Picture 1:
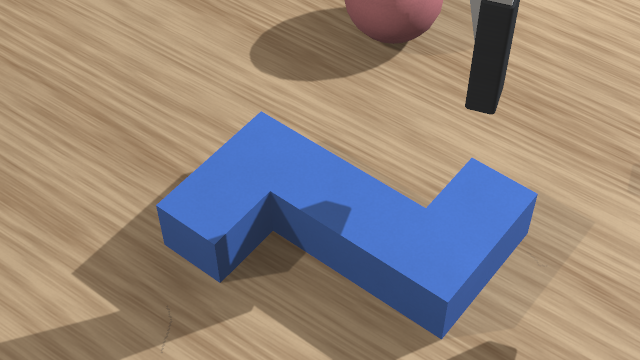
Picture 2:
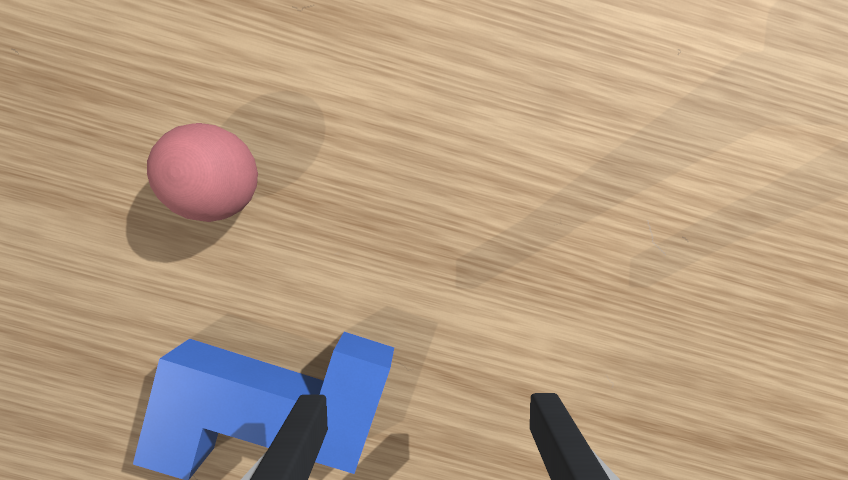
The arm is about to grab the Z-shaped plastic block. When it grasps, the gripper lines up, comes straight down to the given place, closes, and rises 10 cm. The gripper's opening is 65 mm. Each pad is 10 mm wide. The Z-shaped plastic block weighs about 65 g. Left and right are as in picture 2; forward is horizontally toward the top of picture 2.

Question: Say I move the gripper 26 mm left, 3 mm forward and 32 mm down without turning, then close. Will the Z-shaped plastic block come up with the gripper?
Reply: No.

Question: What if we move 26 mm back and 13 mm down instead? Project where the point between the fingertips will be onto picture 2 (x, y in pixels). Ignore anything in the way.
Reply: (428, 458)

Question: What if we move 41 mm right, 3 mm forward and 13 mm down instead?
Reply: (543, 384)

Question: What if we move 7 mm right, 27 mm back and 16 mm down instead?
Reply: (448, 455)
